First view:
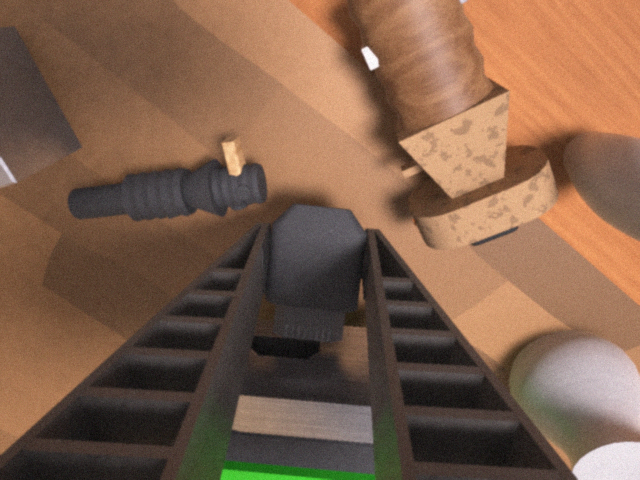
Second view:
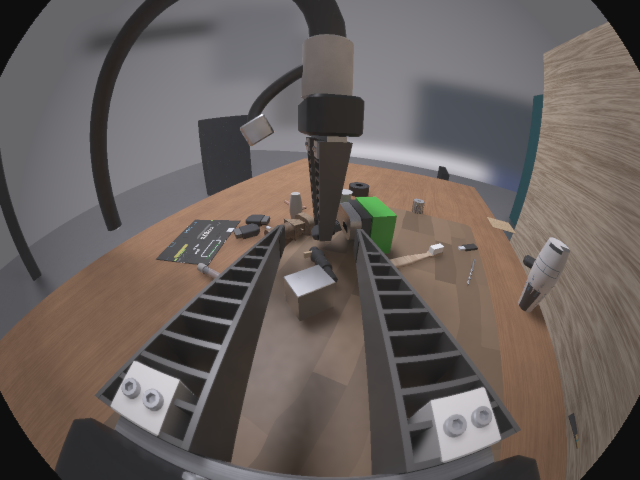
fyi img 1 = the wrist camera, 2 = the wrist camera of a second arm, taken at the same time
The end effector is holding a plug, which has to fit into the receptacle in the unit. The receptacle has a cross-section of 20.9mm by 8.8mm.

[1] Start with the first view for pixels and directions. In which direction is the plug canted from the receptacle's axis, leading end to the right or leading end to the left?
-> Left
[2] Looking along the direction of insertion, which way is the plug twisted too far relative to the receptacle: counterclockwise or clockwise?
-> counterclockwise
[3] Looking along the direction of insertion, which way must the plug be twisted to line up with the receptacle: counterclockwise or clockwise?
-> clockwise
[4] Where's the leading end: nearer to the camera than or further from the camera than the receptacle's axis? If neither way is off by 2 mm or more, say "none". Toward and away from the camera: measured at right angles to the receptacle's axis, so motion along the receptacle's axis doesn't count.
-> none
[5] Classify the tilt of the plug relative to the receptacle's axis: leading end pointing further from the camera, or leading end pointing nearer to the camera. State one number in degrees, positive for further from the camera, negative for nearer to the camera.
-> -21
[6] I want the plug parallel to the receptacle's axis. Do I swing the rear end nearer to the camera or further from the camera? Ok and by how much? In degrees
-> 21 degrees nearer
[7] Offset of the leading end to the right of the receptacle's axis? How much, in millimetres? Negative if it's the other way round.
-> 6.7
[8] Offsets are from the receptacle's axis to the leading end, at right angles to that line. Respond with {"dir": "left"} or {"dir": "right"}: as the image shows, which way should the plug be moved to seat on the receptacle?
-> {"dir": "left"}
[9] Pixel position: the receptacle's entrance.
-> [284, 347]
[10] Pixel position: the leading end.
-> [307, 335]
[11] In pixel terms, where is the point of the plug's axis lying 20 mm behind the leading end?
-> [315, 268]
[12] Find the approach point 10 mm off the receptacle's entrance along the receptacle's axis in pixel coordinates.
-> [284, 320]
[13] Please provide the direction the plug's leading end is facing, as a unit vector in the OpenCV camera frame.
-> [-0.11, 0.99, 0.11]
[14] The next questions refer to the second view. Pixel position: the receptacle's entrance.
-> [345, 226]
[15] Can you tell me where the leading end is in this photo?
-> [339, 224]
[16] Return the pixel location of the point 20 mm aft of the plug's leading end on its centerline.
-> [325, 229]
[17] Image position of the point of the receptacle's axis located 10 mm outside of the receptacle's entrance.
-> [337, 227]
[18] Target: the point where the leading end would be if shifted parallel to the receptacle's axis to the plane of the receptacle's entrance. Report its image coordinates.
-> [343, 223]
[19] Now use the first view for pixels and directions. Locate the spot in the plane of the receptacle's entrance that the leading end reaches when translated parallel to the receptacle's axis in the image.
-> [307, 351]
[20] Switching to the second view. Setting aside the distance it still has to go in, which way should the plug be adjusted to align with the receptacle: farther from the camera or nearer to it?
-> Nearer
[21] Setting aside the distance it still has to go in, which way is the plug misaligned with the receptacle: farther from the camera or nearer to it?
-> Farther
